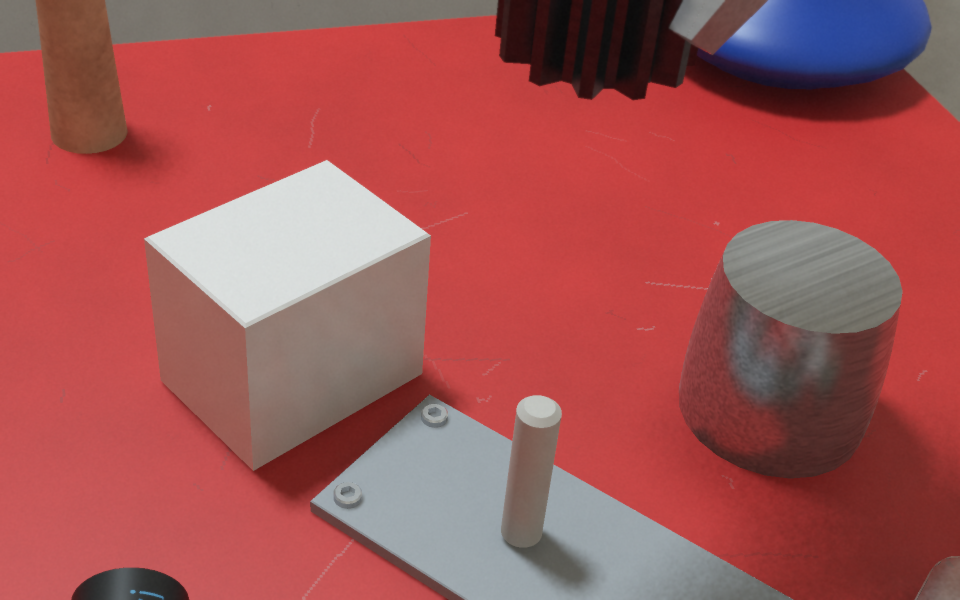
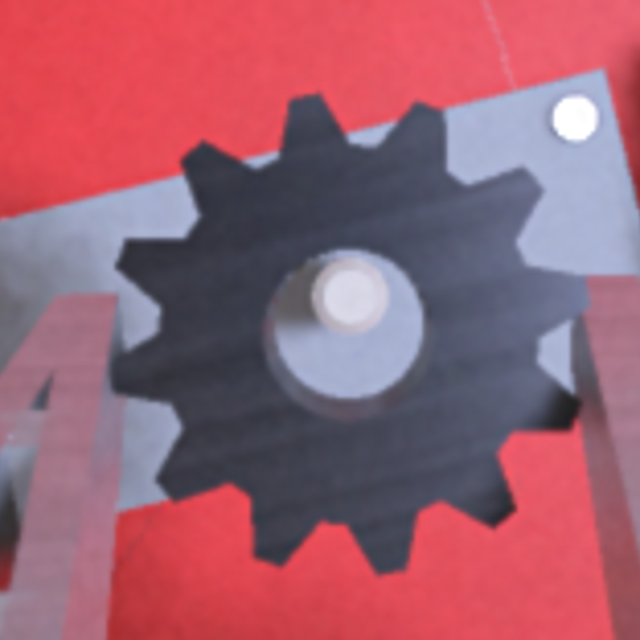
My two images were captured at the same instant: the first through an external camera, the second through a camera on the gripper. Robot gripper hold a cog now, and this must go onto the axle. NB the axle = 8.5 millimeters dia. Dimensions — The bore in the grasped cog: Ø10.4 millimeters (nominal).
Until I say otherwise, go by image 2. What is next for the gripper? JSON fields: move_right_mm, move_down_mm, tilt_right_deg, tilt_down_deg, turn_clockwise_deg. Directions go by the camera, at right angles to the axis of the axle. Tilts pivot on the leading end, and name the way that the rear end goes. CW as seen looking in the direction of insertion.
{"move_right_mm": 0.3, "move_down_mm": 0.0, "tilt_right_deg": 0, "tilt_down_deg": 0, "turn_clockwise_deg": 0}
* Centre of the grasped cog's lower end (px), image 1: [594, 47]
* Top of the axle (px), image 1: [539, 406]
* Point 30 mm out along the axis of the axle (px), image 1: [558, 282]
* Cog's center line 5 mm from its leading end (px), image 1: [599, 17]
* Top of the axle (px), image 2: [350, 296]
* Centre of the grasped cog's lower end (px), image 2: [348, 324]
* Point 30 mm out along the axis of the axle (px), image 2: [351, 304]
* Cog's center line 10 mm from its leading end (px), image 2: [348, 330]
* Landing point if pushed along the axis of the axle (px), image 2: [347, 296]
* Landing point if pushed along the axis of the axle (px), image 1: [541, 407]

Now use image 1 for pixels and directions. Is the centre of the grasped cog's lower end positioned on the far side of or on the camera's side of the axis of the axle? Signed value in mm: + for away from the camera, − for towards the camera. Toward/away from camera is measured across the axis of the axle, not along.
0
